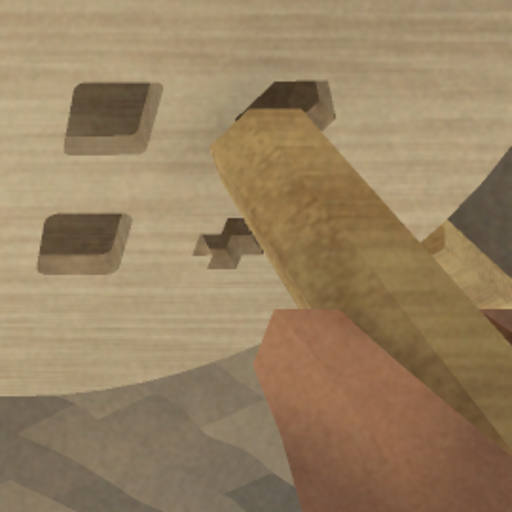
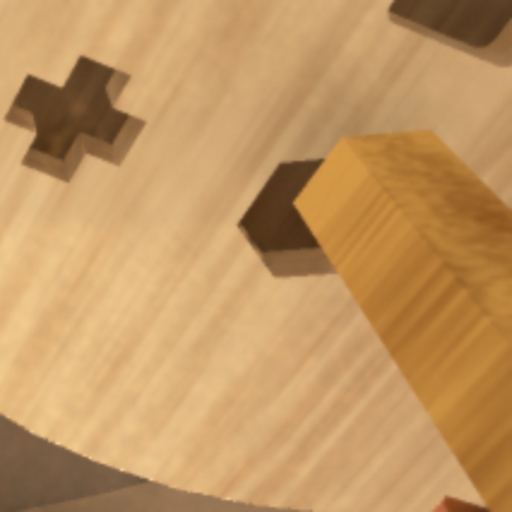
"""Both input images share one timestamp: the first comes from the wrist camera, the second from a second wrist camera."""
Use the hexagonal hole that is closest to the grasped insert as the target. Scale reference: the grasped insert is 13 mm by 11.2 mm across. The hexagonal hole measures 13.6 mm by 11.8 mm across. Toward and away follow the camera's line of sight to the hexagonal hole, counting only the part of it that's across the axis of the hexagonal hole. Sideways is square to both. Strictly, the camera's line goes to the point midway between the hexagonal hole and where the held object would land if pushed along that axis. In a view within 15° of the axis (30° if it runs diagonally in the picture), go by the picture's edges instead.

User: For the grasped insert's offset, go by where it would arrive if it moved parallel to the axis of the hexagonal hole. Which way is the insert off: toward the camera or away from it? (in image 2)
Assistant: Toward the camera, 3 mm.
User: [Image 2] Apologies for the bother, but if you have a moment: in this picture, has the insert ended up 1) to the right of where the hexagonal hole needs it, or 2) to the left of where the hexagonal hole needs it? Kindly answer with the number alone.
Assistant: 1
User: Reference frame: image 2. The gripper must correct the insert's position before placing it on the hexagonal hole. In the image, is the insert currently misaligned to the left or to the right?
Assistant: To the right
